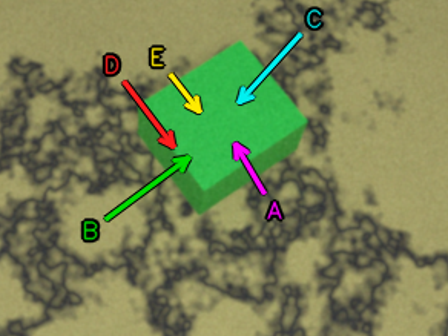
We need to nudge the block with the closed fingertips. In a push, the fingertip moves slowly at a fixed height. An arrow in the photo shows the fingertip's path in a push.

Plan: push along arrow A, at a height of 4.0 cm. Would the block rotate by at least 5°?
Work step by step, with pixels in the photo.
The push goes from (263, 192) to (235, 144).
In the photo, it goes mostly up.
The center of mass is at (219, 127). Projected to the push's height, it's at (222, 116).
The push's line passes through the center of mass.
Pushing up, through the center of mass, slides it with almost no turn.
Answer: No
